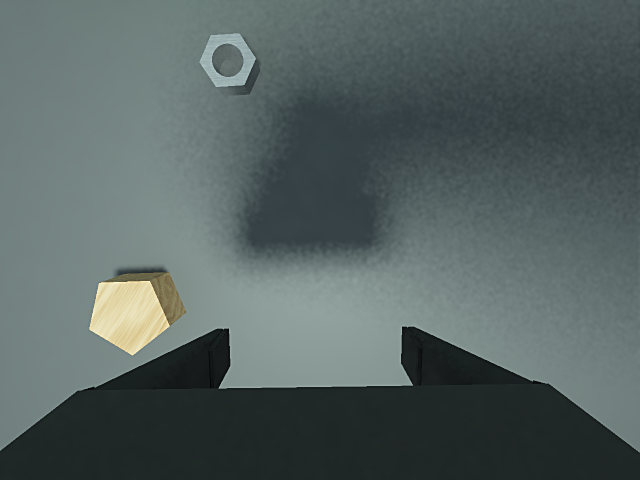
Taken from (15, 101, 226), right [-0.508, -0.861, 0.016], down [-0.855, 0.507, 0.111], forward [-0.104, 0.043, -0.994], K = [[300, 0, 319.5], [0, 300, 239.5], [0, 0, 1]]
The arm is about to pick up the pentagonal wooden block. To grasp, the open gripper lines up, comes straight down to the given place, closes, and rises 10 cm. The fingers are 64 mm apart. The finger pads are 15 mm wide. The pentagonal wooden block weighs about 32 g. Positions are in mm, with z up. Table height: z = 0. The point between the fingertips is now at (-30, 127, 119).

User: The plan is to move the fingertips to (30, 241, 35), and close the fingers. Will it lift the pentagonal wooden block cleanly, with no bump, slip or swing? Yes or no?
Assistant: No

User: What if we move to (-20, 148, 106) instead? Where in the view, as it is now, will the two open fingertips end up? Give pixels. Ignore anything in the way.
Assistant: (183, 338) and (337, 336)

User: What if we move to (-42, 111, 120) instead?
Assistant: (283, 352) and (455, 350)

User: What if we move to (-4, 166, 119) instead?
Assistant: (102, 340) and (276, 338)

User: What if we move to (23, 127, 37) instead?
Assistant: (221, 216) and (323, 215)

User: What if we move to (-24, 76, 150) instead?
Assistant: (348, 286) and (590, 283)

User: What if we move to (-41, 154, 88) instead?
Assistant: (213, 362) and (345, 360)

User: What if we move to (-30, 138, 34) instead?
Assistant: (252, 293) and (350, 293)

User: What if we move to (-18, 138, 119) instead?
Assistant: (188, 335) and (361, 333)
